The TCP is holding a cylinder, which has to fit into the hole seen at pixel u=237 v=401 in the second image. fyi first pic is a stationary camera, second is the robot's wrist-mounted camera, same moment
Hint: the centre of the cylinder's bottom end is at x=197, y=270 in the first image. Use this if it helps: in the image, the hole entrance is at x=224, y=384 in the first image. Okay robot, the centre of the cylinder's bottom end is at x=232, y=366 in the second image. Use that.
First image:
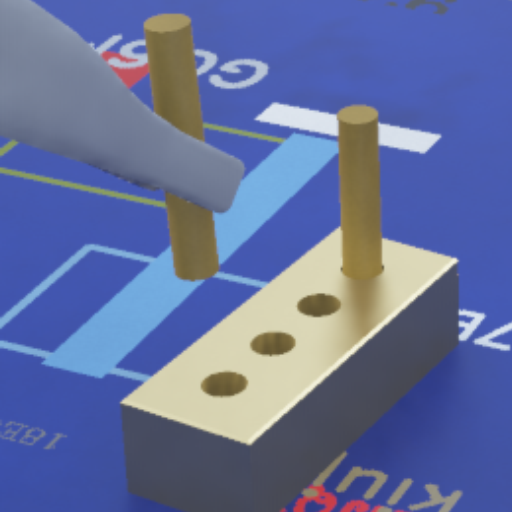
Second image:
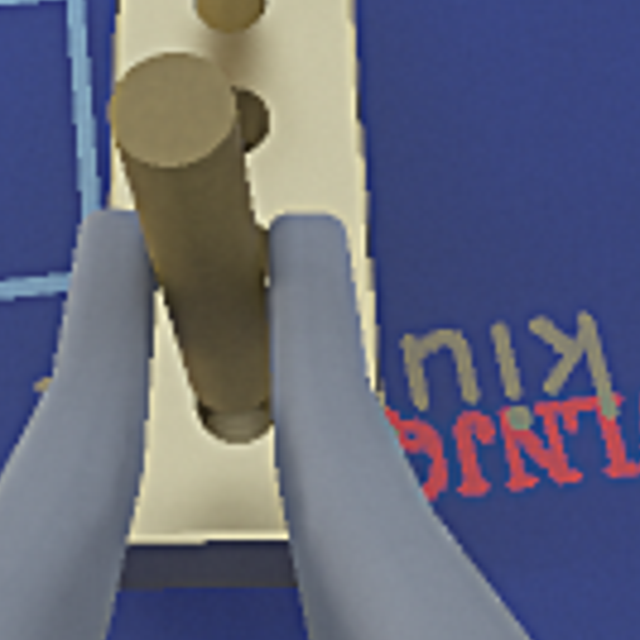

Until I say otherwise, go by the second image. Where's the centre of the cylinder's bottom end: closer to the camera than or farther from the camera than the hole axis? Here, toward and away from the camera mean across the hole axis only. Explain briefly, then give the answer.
The second image: tip at x=232, y=366, hole at x=237, y=401
The first image: tip at x=197, y=270, hole at x=224, y=384
Let g be the gap along the axis, d the offset away from the second image's camera, and s the offset to the right in the second image
s ≈ -0.2 mm
In the second image it looks 2.2 mm out along the axis: 0.31 g + 0.95 d = 2.2
In the first image it looks 15.8 mm out along the axis: 0.84 g + 0.45 d - 0.31 s = 15.8
Solving: g = 21.2 mm, d = -4.6 mm
Answer: closer
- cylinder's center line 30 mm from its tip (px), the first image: x=173, y=71
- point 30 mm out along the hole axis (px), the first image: x=213, y=199
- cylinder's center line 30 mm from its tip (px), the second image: x=186, y=171
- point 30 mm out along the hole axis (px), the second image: x=229, y=249
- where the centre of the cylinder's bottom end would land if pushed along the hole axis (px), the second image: x=237, y=460
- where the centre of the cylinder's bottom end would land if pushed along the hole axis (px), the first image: x=205, y=399
